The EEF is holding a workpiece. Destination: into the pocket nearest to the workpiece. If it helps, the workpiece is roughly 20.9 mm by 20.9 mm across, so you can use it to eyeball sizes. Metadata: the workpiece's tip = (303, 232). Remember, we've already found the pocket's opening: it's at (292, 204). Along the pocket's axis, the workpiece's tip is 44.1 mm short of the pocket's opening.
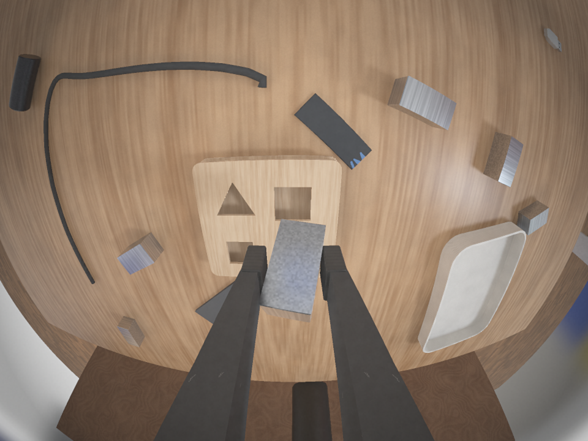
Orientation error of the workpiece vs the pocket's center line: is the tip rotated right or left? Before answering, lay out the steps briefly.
Tip at (303, 232)
30 mm back along its center line: (291, 290)
If it were straight, that would be at (306, 271)
The difference has a component of 15.6 px left
At about 2.42 px/mm, that's 15.6 / 2.42 = 6.4 mm
Its rear end leans asin(6.4 / 30) = 12° that way, so its tip points right
Answer: Right
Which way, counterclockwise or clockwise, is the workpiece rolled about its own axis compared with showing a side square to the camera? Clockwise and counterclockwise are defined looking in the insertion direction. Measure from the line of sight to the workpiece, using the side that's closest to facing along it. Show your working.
Across its tip, its midline runs from (283, 229) to (324, 235)
Square to the camera, that would run from (283, 228) to (324, 237)
So it's rolled about 7° counterclockwise
Answer: Counterclockwise
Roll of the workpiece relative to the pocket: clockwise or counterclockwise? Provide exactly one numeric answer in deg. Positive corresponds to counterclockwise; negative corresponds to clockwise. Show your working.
Across its tip, its midline runs from (283, 229) to (324, 235)
Matched to the pocket, that would run from (283, 229) to (324, 235)
So it's rolled about 0°
Answer: 0
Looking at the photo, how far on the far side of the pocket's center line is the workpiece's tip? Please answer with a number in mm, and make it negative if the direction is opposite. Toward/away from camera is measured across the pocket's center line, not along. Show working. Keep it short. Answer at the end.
Tip at (303, 232), pocket at (292, 204)
Gap along the axis ≈ 44.1 mm
Pushed straight in, it lands at (301, 200)
Its miss has a component of 4.1 px to the near side
Scale that way ≈ 1.38 px/mm
Offset = 4.1 / 1.38 = 3.0 mm
Answer: -3.0
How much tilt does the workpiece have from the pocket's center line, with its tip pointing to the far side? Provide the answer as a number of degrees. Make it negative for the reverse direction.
-30
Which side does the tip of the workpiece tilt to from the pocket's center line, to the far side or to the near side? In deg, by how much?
30° to the near side
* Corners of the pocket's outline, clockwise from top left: (273, 187), (311, 187), (310, 220), (275, 220)
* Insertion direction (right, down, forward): [0.00, -0.45, 0.89]
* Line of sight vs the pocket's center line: 23°
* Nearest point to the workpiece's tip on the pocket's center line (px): (292, 238)
